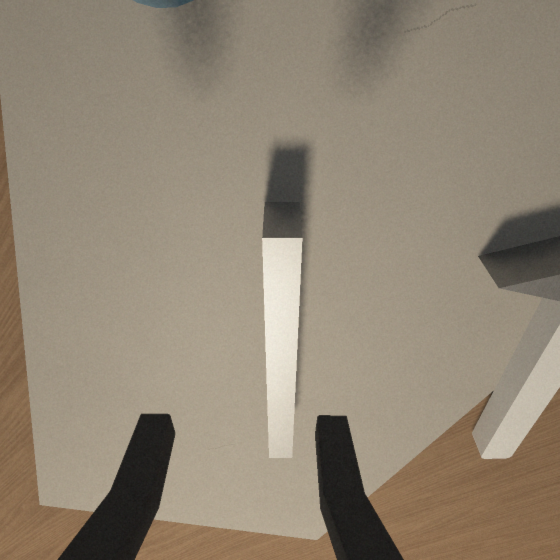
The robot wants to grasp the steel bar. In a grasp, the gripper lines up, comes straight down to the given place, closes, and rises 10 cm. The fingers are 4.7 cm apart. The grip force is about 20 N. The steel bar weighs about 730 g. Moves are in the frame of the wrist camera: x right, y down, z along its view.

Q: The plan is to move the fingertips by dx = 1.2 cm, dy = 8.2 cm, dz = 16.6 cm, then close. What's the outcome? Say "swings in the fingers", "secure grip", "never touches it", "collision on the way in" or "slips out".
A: never touches it

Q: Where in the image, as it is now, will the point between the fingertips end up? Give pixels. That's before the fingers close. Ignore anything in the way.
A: [280, 452]

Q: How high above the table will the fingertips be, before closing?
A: 2.0 cm
